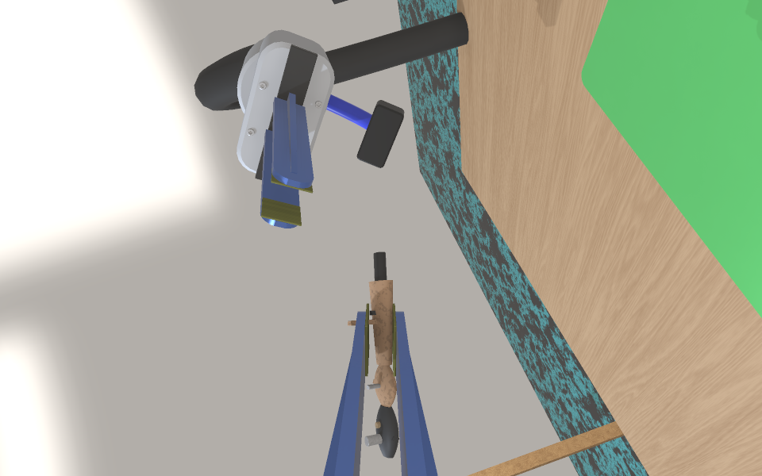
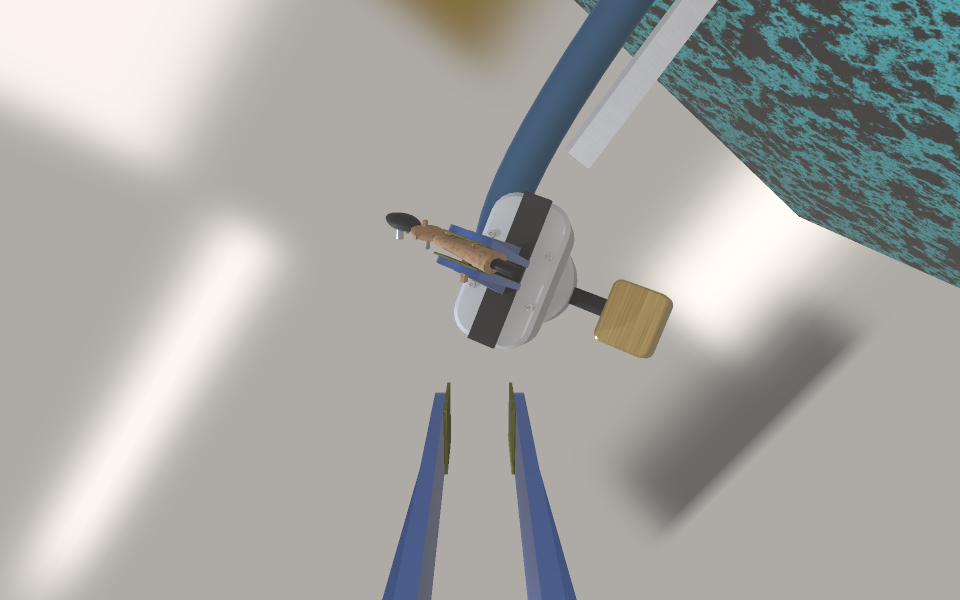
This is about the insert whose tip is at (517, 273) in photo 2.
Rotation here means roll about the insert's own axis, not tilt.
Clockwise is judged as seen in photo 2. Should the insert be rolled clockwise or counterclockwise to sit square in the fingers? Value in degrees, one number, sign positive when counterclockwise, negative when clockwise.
-28
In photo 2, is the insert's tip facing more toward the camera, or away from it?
toward
